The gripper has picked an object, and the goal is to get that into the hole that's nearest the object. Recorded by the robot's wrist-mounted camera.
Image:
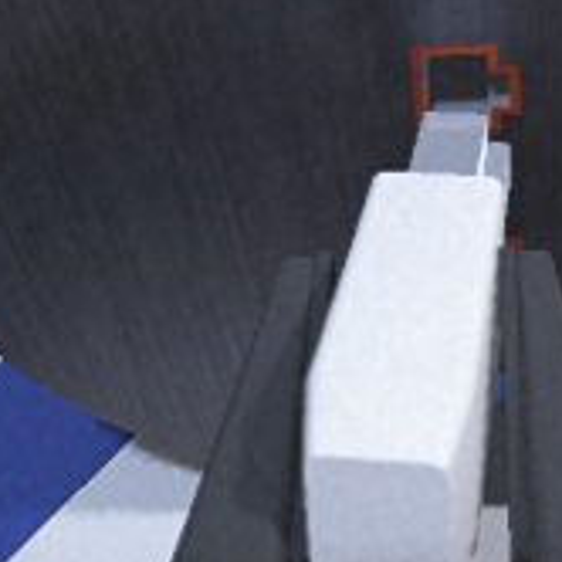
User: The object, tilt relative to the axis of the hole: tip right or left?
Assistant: Right
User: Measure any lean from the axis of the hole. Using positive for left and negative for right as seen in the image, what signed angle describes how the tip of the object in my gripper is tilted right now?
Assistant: -7°
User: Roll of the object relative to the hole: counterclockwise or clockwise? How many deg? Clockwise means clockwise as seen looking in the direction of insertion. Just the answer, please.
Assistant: Clockwise, 1 degree
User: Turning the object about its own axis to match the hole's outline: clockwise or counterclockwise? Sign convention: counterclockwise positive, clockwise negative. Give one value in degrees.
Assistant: +1
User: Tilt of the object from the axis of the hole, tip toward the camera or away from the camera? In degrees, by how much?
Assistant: Away, 21 degrees
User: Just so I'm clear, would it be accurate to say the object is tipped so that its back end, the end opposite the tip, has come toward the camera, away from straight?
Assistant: Yes
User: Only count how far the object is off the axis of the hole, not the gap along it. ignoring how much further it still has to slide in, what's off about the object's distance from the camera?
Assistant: it's too far
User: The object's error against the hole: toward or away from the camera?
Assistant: Away
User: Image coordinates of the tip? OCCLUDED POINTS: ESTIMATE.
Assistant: (457, 160)
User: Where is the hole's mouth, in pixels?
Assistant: (457, 92)
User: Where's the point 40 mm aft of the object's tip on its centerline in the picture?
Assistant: (397, 444)
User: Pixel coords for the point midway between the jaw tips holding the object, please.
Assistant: (419, 293)
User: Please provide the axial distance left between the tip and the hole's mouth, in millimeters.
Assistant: 6 mm
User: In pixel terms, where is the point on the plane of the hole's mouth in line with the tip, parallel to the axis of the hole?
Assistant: (457, 114)
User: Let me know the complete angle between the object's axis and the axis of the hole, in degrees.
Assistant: 22 degrees
